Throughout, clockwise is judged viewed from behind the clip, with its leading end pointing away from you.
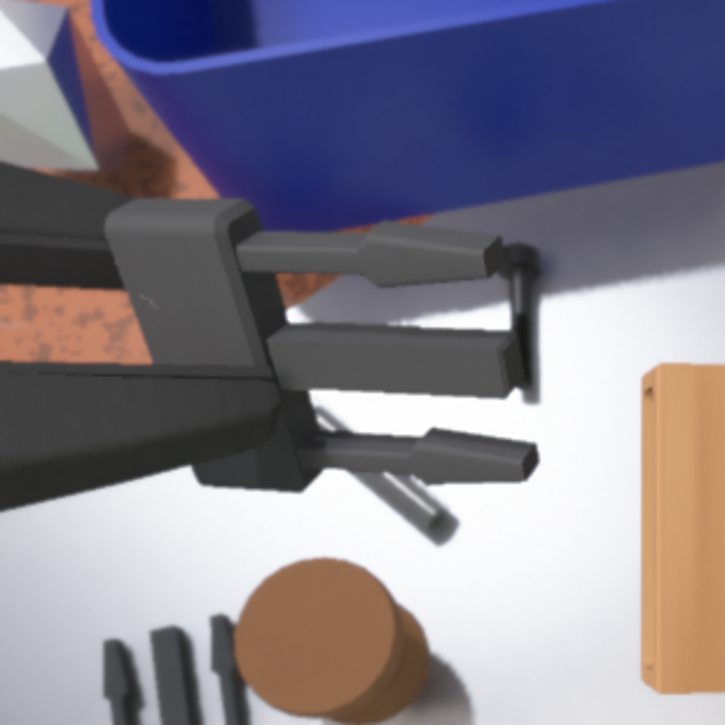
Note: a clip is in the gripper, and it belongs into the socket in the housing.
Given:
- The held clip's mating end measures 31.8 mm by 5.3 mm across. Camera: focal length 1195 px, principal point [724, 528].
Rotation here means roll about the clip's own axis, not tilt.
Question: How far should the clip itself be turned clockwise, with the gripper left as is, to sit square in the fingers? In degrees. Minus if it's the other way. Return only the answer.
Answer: +30

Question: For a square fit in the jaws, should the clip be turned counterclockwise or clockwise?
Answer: clockwise
